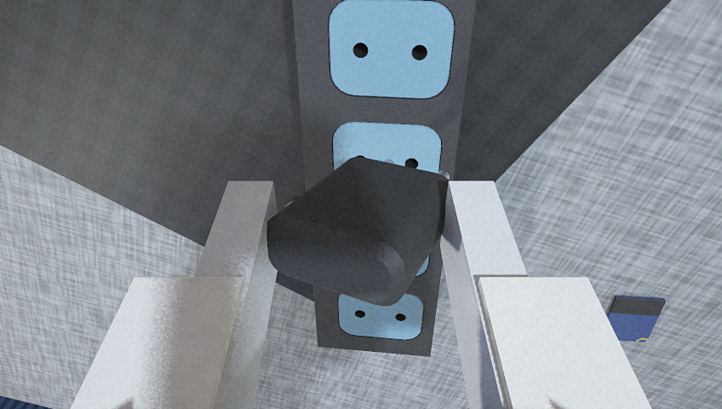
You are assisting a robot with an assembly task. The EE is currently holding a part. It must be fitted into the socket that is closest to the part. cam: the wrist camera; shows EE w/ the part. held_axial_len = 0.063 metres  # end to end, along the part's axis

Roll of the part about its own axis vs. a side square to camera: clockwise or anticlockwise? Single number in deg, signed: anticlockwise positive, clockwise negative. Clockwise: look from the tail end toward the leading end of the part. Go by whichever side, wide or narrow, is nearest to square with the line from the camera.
34
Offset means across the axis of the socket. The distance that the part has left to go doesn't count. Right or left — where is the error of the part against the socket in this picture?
Right
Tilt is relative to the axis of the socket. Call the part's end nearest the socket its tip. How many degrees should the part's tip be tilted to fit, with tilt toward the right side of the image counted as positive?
-19°
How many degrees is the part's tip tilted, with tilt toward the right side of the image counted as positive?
19°
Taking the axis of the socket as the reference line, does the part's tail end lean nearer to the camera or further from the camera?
nearer
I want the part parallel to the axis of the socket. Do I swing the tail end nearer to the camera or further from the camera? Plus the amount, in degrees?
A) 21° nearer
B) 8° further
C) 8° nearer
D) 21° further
B
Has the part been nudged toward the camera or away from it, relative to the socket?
Toward it
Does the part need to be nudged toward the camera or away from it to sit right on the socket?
Away from it
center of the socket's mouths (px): (385, 162)
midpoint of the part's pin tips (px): (416, 170)
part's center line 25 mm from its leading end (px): (388, 199)
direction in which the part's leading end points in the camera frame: [0.42, -0.41, 0.81]
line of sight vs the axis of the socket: 31°
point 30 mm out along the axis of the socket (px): (379, 210)
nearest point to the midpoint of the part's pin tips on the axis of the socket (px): (382, 185)
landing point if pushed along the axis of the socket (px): (416, 147)
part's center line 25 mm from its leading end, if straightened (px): (414, 214)
